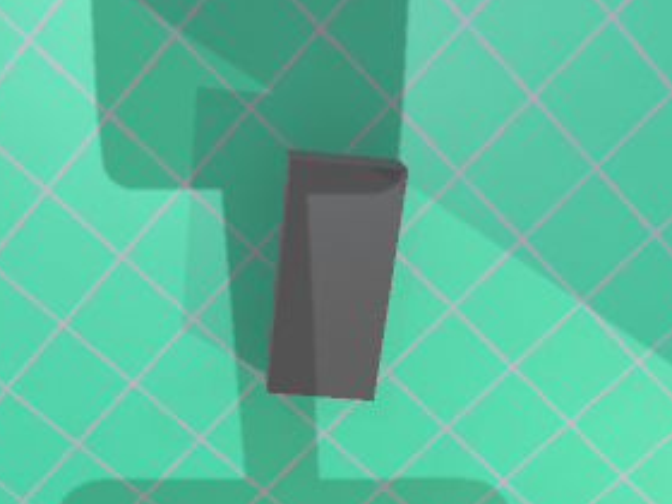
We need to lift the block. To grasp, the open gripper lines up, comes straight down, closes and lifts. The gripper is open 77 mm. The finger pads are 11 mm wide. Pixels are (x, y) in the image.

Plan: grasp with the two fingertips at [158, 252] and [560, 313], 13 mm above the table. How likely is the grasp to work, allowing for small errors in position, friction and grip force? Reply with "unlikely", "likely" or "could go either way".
could go either way
